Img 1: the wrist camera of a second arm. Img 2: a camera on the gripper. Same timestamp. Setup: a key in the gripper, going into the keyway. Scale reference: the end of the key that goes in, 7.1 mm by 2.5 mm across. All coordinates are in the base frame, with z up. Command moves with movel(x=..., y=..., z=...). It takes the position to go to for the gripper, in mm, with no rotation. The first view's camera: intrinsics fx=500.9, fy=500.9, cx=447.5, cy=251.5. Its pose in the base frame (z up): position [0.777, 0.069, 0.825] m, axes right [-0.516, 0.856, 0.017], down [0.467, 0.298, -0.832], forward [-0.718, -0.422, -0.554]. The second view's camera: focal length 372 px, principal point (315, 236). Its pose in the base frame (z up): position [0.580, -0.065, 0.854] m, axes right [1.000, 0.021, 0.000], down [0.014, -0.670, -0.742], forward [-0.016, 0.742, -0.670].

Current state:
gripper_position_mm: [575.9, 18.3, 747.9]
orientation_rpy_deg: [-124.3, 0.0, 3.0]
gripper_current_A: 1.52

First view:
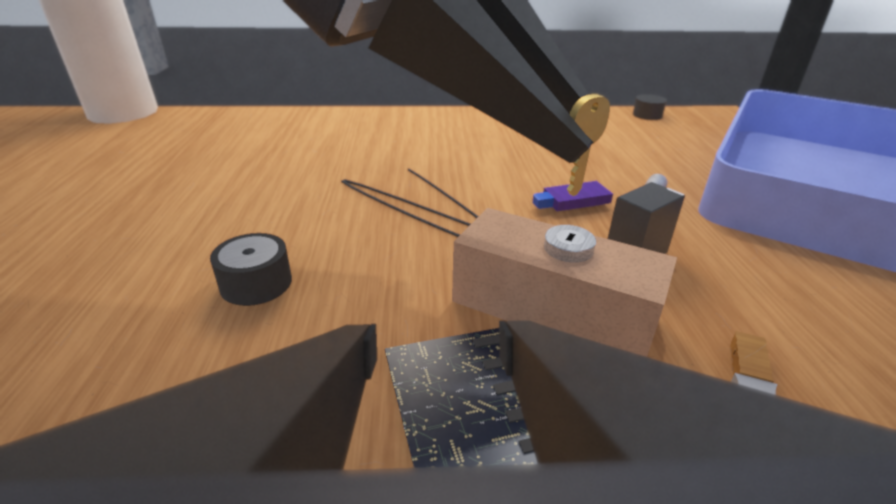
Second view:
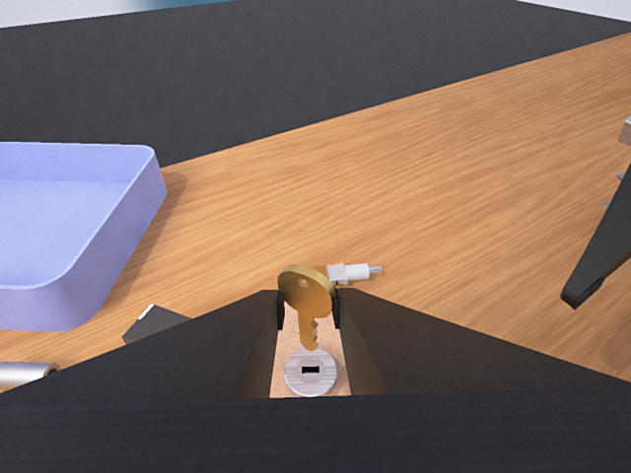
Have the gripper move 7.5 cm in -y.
movel(x=575.9, y=-56.7, z=747.9)

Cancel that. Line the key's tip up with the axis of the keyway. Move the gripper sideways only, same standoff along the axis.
movel(x=575.8, y=20.6, z=747.9)
